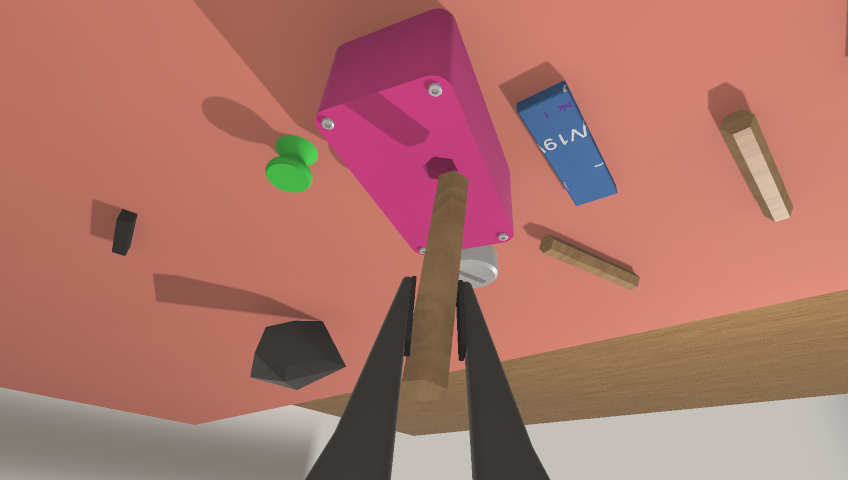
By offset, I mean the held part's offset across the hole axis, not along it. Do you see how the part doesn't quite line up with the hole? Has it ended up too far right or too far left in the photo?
It's ended up too far right.

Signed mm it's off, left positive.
-5.1 mm

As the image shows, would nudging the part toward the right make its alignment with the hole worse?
Yes

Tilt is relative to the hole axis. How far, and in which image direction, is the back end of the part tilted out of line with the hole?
4° to the left

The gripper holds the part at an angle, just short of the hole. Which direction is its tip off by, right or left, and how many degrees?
Right, 4 degrees

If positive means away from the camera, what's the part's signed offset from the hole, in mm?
-3.3 mm

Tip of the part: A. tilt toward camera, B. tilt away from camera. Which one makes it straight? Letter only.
A

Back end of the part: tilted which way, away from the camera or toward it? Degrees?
Toward the camera, 9°
